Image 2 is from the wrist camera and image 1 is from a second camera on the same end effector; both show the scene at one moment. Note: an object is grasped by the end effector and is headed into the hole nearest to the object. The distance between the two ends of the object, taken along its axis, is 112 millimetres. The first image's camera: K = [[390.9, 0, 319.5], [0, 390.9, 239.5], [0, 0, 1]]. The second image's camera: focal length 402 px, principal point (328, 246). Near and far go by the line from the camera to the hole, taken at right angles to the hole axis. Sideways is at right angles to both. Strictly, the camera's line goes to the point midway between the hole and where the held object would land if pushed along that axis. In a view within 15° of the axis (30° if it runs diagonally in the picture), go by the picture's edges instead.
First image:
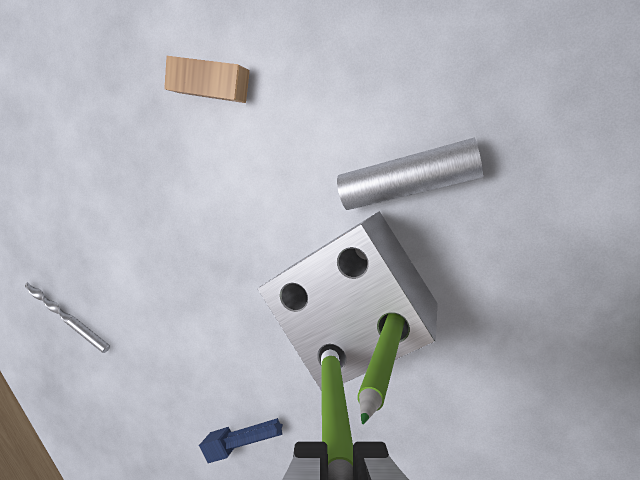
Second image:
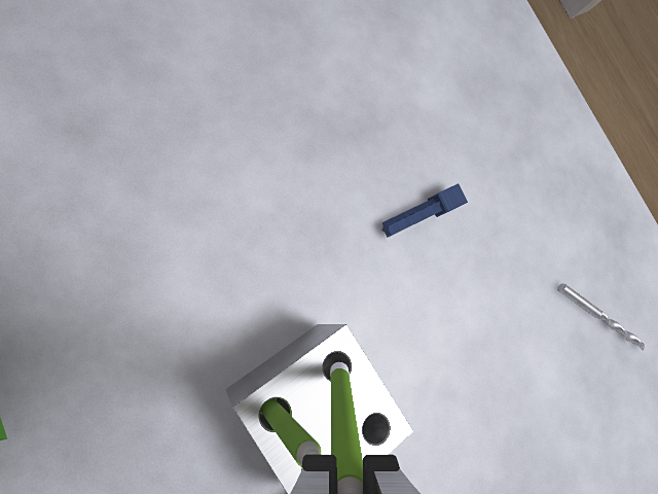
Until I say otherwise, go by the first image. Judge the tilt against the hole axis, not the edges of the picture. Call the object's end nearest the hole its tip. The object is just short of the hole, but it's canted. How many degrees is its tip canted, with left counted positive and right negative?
+10°

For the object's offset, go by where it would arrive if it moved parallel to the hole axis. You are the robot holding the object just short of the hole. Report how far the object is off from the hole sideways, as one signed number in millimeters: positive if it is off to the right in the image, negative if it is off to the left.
-0.8 mm

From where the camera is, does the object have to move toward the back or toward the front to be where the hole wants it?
back

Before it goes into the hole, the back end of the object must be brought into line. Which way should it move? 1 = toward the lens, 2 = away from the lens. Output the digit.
2

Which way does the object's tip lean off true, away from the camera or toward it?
Away

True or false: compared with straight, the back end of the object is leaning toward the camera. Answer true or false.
true
